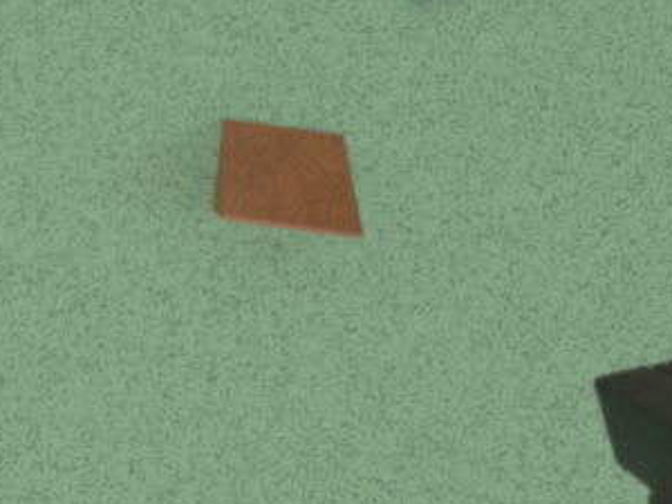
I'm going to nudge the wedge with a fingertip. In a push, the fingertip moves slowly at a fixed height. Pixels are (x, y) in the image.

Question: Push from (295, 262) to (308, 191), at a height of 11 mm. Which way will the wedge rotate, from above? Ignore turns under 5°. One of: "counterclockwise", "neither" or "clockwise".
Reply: counterclockwise
